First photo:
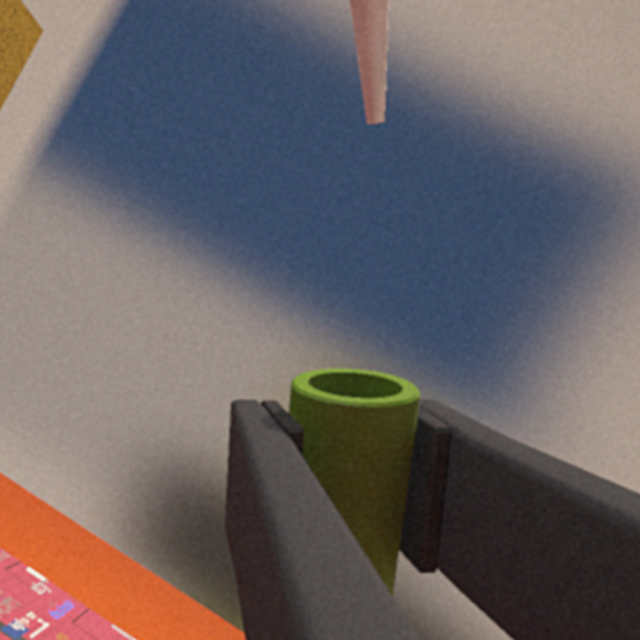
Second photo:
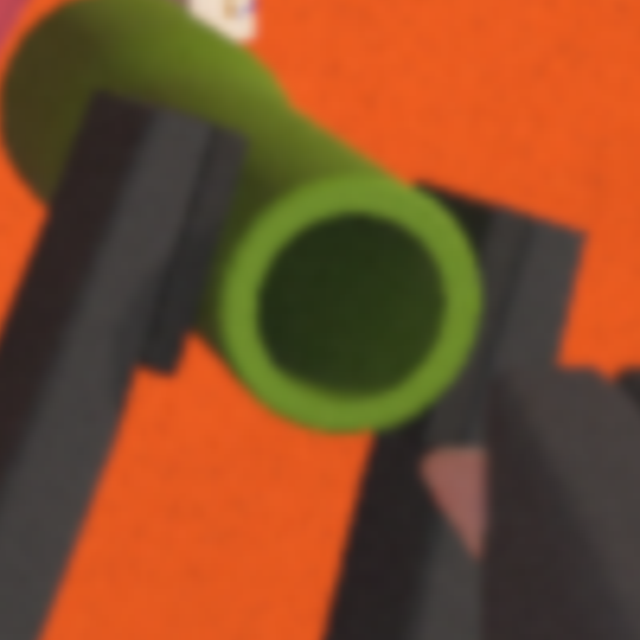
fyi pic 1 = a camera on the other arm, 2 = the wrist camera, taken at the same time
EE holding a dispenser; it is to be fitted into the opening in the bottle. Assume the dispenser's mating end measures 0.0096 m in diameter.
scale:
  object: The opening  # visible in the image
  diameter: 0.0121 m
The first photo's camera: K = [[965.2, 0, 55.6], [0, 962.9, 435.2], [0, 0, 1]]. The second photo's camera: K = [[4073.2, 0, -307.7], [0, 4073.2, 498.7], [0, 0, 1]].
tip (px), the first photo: (375, 122)
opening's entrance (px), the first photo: (354, 384)
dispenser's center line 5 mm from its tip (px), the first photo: (373, 78)
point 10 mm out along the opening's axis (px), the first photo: (363, 310)
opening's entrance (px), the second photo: (350, 307)
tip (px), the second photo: (440, 469)
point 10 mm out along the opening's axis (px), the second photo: (389, 340)
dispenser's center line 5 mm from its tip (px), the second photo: (456, 477)
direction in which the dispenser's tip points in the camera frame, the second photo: [0.02, -0.09, 1.00]
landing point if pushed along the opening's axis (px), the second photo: (307, 345)
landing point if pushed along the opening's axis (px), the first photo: (346, 391)
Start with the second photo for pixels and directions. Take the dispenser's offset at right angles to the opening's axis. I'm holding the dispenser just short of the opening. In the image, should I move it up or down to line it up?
up
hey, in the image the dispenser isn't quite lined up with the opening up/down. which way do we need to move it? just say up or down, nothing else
up
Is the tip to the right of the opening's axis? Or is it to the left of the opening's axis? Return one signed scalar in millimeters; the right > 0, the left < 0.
-3
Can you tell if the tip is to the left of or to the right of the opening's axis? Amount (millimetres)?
3 mm left
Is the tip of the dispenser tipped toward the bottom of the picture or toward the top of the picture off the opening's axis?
down
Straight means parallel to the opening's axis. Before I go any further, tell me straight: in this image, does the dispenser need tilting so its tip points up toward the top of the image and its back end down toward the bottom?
Yes
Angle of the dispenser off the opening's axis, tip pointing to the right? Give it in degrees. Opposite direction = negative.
5
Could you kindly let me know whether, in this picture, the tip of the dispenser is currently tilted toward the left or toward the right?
The tip is tilted toward the right.
